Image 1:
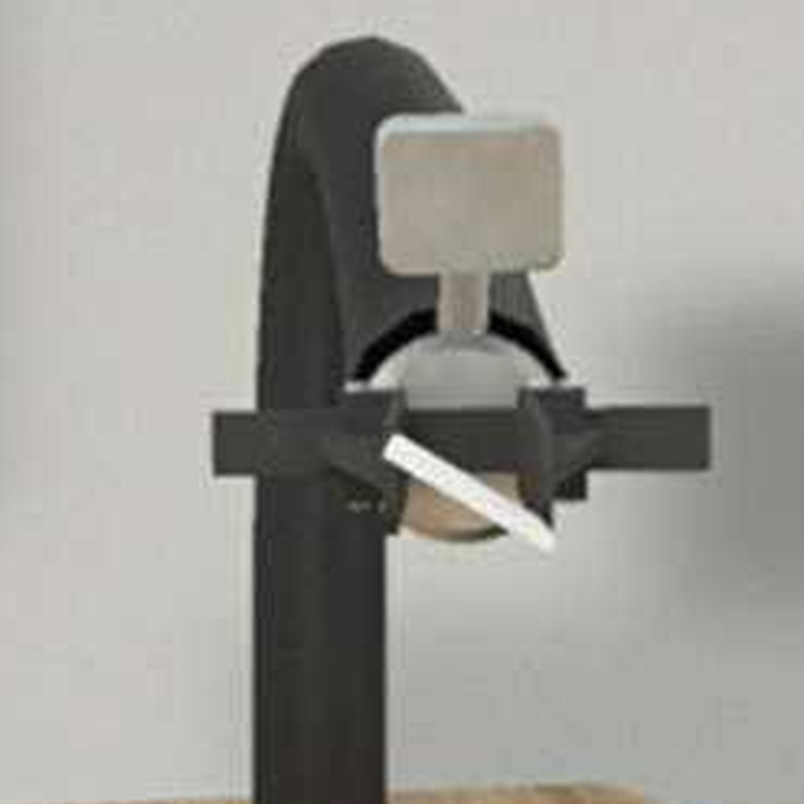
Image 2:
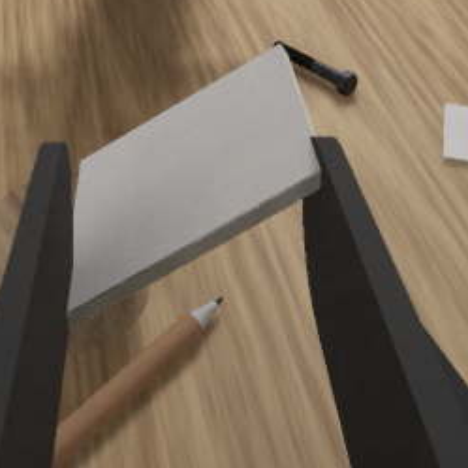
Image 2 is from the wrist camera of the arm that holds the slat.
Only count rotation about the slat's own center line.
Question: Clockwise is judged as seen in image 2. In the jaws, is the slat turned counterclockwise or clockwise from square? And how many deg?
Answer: counterclockwise, 31°
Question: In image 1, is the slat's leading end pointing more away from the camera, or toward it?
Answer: toward
